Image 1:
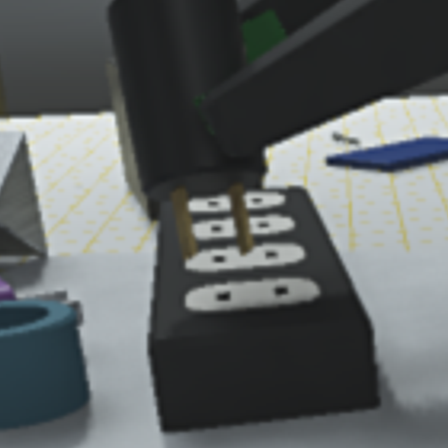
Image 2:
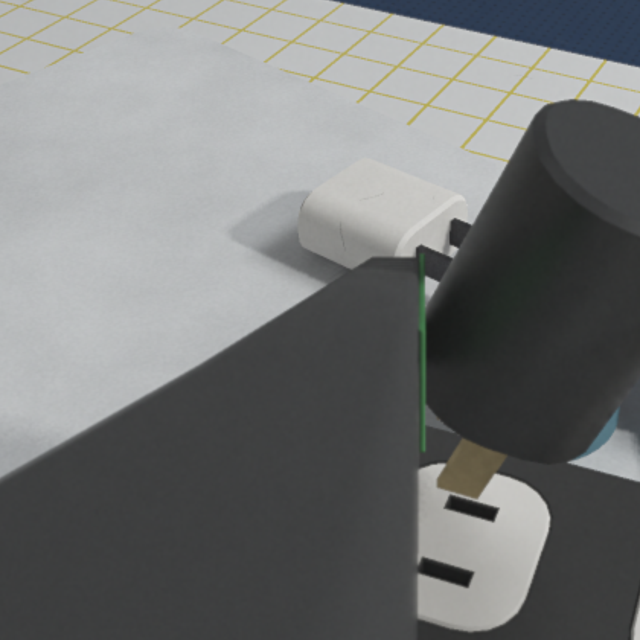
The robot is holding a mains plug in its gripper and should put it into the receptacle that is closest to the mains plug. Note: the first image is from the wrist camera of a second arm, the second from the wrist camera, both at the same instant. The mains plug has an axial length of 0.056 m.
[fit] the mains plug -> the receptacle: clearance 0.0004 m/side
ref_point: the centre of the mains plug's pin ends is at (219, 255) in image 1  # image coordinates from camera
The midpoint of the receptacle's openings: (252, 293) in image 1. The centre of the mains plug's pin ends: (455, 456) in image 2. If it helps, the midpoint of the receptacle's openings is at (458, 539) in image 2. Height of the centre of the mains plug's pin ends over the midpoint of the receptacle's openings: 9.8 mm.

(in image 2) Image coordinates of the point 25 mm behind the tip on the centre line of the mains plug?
(530, 340)
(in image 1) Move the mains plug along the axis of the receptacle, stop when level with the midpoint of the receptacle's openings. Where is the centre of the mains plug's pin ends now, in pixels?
(225, 299)
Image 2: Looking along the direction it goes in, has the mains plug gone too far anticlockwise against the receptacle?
Yes
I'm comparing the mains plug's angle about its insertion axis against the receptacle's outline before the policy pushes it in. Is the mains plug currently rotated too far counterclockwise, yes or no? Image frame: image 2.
Yes.
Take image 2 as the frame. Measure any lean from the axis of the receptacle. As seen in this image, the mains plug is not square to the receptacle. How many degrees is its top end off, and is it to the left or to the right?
22 degrees, to the right
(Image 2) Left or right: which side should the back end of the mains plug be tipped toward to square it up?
Left
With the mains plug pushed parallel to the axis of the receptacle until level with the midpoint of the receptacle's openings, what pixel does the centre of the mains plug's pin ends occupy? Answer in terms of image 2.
(452, 504)
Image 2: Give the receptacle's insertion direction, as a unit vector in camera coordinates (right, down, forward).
[-0.03, 0.86, 0.50]
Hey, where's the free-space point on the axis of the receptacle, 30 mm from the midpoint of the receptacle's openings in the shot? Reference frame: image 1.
(234, 158)
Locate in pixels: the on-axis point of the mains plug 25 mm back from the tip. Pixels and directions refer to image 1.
(197, 142)
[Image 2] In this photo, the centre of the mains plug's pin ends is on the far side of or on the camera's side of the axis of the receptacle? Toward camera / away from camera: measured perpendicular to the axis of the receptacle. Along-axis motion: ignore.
Far side
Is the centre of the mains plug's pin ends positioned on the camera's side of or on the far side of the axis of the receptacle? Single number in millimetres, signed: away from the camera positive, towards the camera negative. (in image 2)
6.5
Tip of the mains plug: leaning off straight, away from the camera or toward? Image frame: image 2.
Away
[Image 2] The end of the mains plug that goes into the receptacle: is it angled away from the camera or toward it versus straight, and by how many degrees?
Away from the camera, 3°
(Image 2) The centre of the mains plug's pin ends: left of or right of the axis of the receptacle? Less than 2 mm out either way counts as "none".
none
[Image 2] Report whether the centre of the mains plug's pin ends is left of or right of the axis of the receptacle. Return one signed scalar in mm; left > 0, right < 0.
1.1
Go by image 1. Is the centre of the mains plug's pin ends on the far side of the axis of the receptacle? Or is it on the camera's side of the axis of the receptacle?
Camera's side
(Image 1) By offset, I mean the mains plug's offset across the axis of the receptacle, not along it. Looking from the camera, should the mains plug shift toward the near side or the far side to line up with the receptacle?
Far side
